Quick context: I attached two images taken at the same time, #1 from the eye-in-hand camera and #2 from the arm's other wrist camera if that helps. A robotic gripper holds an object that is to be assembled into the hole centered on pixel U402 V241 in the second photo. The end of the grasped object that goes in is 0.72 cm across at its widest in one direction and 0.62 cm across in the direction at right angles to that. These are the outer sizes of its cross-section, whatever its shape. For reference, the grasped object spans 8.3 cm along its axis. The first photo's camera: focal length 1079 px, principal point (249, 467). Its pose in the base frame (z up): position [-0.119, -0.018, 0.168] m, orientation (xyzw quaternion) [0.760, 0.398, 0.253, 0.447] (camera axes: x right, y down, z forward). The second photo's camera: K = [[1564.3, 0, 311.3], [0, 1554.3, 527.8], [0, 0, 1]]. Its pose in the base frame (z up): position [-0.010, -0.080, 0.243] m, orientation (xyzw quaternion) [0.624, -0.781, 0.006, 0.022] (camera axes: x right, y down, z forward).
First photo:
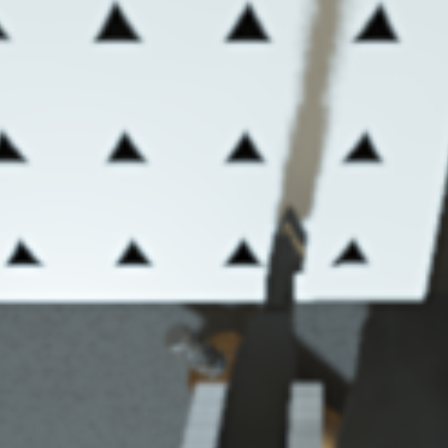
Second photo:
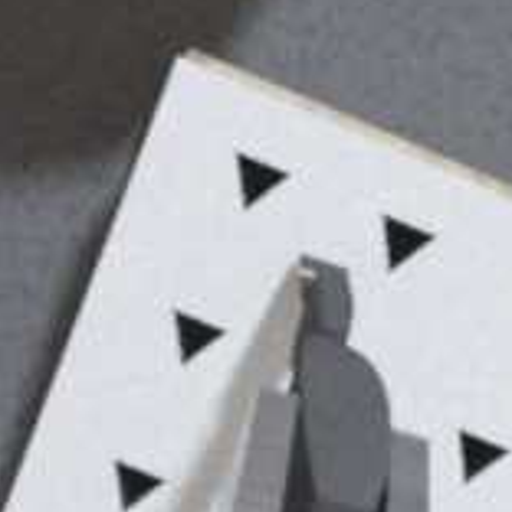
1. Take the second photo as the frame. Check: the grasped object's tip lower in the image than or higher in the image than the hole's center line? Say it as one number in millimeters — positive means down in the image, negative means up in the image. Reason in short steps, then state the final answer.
Tip at (318, 273), hole at (402, 241)
Gap along the axis ≈ 0.8 mm
Pushed straight in, it lands at (318, 272)
Its miss has a component of 31.7 px down in the image
Scale that way ≈ 7.44 px/mm
Offset = 31.7 / 7.44 = 4.3 mm
=> 4.3
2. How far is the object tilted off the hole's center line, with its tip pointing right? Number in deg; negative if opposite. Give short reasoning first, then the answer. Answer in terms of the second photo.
Tip at (318, 273)
50 mm back along its center line: (326, 401)
If it were straight, that would be at (296, 308)
The difference has a component of 29.3 px right
At about 9.49 px/mm, that's 29.3 / 9.49 = 3.1 mm
Its rear end leans asin(3.1 / 50) = 4° that way, so its tip points left
=> -4
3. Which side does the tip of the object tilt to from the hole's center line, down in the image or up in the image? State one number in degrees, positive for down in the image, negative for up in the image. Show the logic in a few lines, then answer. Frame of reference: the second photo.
Tip at (318, 273)
50 mm back along its center line: (326, 401)
If it were straight, that would be at (296, 308)
The difference has a component of 94.7 px down in the image
At about 9.42 px/mm, that's 94.7 / 9.42 = 10.1 mm
Its rear end leans asin(10.1 / 50) = 12° that way, so its tip points up in the image
=> -12
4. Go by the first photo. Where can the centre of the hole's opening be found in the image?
(242, 256)
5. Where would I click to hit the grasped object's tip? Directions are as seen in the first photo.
(290, 223)
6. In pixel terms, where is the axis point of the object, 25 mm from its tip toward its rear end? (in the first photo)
(280, 288)
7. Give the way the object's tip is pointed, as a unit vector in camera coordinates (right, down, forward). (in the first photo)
[0.10, -0.62, 0.78]
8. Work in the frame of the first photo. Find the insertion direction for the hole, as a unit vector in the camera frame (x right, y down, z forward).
[-0.03, -0.75, 0.66]
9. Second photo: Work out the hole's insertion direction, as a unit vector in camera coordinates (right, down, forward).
[0.05, -0.23, 0.97]
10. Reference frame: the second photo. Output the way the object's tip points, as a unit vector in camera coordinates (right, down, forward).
[-0.01, -0.42, 0.91]
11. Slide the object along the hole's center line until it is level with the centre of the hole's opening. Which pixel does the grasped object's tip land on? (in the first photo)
(290, 220)
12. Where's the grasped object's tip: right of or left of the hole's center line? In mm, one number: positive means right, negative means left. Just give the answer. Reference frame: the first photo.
9.6
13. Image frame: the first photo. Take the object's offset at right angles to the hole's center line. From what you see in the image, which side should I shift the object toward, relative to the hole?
The left
